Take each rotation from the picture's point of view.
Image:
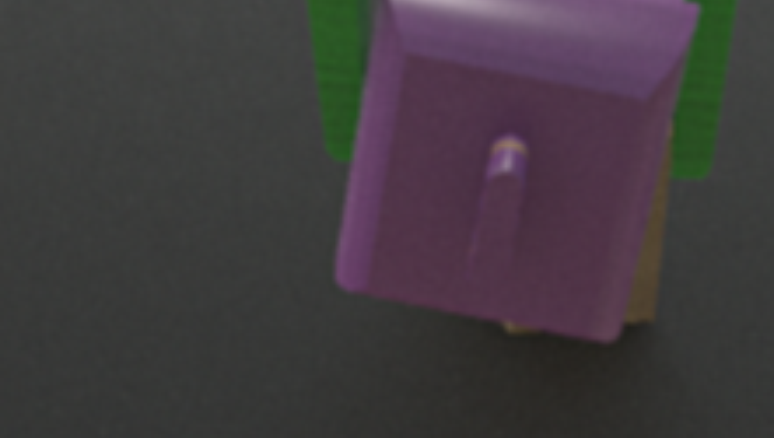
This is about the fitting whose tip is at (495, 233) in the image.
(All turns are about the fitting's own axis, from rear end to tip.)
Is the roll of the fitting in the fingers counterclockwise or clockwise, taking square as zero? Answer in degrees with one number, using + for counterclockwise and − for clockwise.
-9
